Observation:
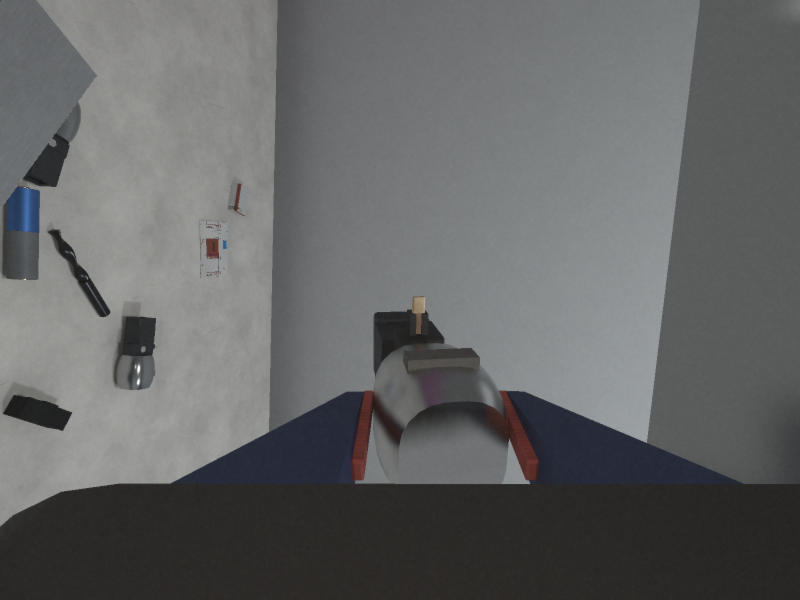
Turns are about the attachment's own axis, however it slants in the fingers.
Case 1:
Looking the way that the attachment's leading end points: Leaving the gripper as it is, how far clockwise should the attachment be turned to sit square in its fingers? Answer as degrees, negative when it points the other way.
-1.4

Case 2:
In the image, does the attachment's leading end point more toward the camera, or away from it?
away
